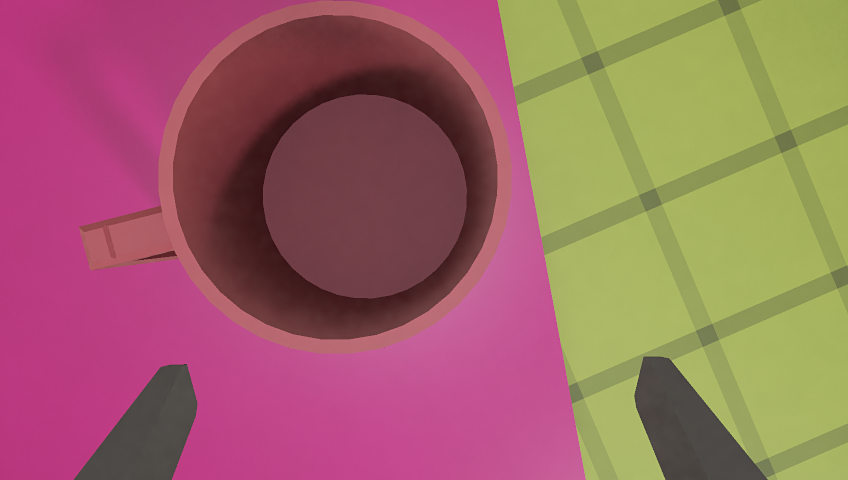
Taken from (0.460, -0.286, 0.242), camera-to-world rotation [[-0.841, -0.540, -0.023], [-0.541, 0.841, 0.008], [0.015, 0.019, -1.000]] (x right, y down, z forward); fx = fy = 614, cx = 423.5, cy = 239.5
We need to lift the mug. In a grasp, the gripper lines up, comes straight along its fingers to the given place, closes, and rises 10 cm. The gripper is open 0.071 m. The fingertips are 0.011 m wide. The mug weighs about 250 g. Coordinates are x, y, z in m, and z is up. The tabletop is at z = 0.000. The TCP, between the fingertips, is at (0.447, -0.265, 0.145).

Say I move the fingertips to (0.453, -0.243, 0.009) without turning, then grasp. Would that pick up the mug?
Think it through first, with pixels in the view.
Open fingertips: (277, 334) and (464, 331)
Their height above the table: 0.009 m
Way in: clear.
Between the pads: nothing. They close 0.005 m to the side of it.
Answer: No

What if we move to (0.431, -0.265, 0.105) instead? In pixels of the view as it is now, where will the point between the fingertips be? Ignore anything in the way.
(476, 374)

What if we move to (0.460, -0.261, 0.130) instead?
(342, 342)
